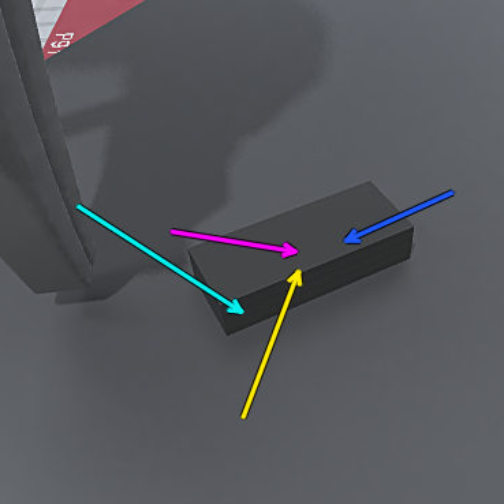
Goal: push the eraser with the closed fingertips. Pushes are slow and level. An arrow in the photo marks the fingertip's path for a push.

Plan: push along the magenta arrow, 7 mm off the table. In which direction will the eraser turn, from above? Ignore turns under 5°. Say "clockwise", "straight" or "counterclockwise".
counterclockwise
